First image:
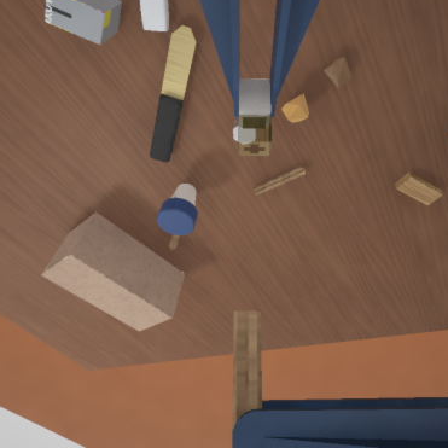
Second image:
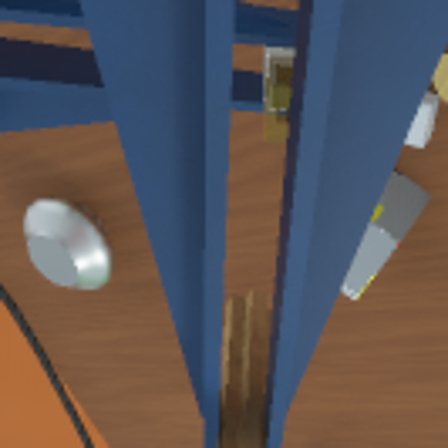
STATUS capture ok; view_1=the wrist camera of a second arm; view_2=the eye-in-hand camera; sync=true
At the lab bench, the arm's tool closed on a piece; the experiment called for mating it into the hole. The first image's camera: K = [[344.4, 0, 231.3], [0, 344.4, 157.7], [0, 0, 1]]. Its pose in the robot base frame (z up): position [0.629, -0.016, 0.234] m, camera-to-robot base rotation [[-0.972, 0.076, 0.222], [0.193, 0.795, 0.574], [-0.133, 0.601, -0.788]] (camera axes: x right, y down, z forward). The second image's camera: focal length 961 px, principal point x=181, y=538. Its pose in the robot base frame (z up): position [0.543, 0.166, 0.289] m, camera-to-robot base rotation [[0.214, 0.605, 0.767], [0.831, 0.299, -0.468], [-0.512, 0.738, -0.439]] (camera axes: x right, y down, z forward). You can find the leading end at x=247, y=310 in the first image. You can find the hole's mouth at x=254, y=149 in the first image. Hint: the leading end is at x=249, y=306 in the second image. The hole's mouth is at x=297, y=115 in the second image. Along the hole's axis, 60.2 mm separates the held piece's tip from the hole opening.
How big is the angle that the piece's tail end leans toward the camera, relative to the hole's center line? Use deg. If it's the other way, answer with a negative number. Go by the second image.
0
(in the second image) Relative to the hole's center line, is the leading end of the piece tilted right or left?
Right
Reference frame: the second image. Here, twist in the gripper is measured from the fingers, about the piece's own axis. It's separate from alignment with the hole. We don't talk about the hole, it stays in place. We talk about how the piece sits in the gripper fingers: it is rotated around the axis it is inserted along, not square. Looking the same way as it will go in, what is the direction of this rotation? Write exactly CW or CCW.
CW
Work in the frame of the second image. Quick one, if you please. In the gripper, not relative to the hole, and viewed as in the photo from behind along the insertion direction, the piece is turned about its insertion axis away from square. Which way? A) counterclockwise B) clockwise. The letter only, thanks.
B
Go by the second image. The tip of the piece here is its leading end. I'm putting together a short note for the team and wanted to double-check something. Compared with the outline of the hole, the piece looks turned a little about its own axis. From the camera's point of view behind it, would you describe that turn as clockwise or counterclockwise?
Clockwise
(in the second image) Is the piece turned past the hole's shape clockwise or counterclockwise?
clockwise
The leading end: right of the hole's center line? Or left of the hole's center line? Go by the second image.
Left
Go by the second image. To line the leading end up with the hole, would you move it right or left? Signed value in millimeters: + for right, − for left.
10.7
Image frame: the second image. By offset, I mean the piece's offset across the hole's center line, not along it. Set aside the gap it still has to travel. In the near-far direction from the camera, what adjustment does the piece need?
Move it nearer the camera.
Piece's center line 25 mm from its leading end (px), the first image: x=247, y=409
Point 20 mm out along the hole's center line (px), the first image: x=254, y=196
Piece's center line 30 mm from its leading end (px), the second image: x=242, y=427
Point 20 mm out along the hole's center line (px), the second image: x=301, y=167
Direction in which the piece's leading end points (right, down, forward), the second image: [0.08, -0.79, 0.61]
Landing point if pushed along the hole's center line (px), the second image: x=247, y=128
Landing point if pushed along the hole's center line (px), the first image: x=247, y=137
